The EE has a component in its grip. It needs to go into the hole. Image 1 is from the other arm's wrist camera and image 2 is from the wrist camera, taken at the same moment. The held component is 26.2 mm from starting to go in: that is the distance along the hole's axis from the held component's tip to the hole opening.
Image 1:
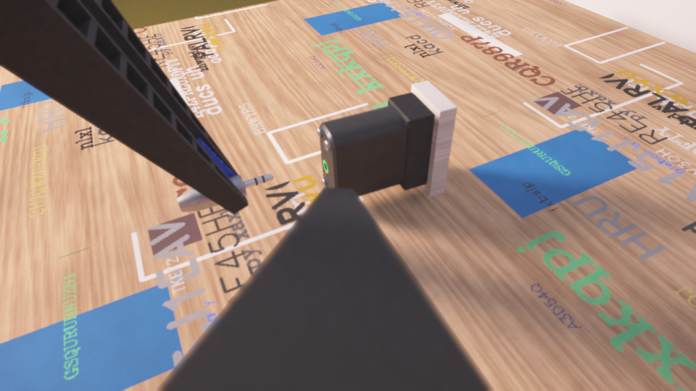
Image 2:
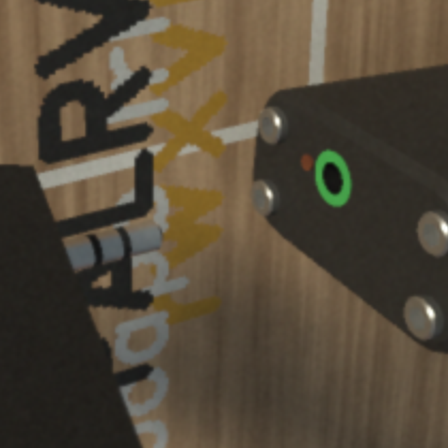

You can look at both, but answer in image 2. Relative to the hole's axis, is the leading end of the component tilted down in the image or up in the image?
Up

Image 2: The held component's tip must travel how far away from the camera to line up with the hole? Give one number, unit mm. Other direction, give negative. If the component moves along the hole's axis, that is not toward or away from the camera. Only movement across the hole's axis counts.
2.5

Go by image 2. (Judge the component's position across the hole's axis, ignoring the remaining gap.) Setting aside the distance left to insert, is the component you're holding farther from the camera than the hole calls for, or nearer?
Nearer
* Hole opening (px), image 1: (325, 166)
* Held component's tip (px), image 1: (272, 176)
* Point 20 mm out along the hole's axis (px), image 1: (286, 177)
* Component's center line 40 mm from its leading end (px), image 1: (186, 203)
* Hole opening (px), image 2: (332, 178)
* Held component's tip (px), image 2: (157, 233)
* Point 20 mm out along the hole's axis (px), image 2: (190, 205)
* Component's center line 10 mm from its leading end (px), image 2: (76, 254)
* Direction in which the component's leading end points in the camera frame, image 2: [0.92, -0.17, 0.36]
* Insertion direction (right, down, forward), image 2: [0.92, -0.12, 0.38]
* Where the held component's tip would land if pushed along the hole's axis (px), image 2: (349, 195)
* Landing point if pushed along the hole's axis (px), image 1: (325, 161)

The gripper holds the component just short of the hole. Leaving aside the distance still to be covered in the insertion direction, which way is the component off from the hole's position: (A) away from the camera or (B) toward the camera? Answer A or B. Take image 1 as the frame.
B

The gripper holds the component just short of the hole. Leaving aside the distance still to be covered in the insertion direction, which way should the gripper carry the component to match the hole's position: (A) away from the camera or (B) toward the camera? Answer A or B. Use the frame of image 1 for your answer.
A

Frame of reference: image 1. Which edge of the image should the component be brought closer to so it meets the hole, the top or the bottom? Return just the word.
bottom
